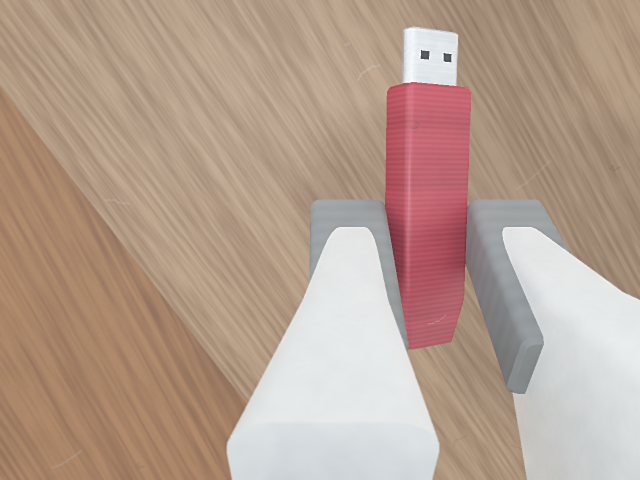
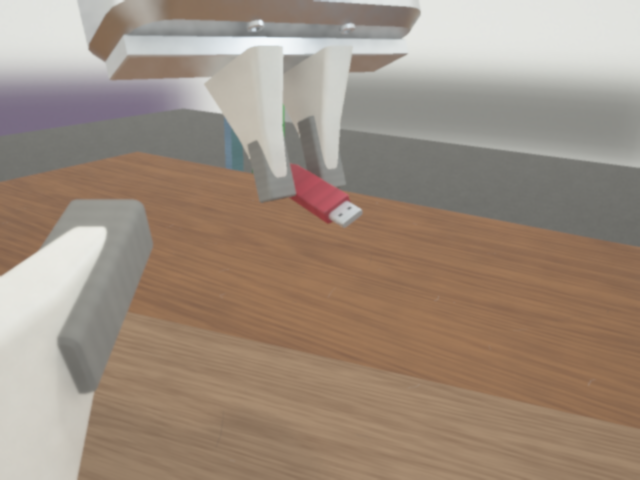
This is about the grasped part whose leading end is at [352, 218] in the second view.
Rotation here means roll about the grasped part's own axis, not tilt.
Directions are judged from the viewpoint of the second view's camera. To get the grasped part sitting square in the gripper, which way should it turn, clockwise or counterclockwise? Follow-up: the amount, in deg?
27° clockwise
